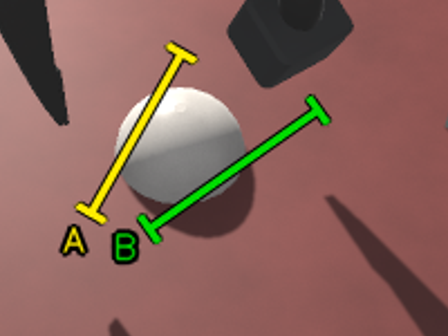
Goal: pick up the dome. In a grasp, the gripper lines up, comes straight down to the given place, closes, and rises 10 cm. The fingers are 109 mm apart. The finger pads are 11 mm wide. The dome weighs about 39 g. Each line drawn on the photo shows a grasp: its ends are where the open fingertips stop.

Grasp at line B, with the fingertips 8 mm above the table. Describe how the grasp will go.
A finger catches its edge, and pushes it aside.
